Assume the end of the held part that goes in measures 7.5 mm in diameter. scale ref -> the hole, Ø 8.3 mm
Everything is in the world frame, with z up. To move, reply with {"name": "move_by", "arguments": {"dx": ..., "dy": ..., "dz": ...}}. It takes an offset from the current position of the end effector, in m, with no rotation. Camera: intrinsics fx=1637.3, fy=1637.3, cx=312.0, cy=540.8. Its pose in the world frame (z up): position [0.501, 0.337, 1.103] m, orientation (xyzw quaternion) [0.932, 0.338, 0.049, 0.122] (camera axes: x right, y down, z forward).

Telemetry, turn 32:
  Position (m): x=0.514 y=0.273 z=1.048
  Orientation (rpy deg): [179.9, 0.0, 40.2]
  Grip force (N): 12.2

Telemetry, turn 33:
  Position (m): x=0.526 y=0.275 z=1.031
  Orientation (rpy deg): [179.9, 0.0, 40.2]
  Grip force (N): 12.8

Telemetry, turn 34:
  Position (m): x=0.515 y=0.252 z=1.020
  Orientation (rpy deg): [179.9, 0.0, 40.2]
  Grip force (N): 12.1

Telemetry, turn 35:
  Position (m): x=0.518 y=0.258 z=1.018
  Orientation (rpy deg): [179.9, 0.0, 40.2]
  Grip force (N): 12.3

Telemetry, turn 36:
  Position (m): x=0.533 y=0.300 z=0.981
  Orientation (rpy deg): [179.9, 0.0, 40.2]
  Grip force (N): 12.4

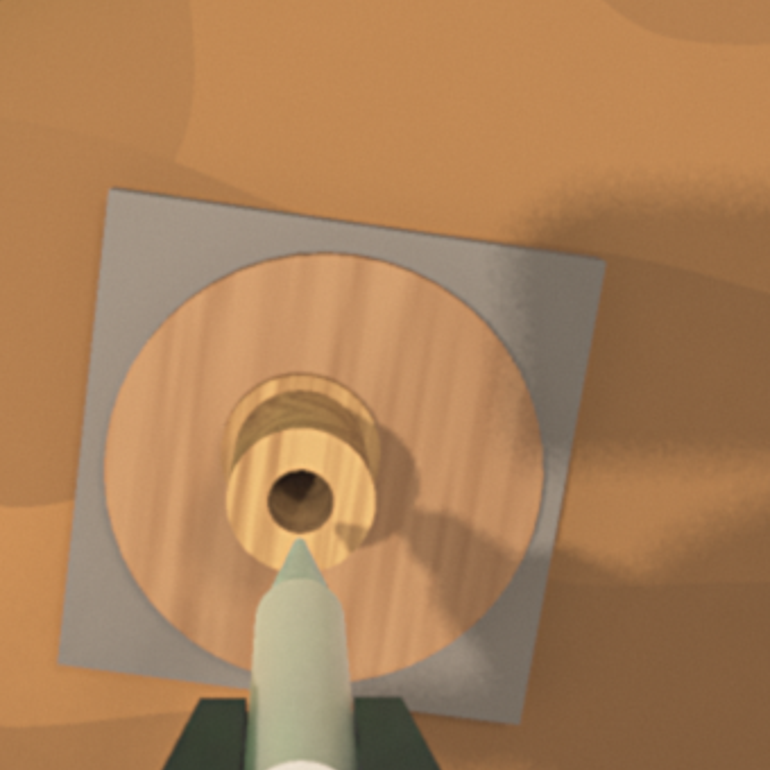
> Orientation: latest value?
[179.9, 0.0, 40.2]

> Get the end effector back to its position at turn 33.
{"name": "move_by", "arguments": {"dx": -0.007, "dy": -0.025, "dz": 0.050}}

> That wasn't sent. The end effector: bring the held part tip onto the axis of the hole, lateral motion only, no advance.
{"name": "move_by", "arguments": {"dx": 0.000, "dy": 0.000, "dz": 0.000}}
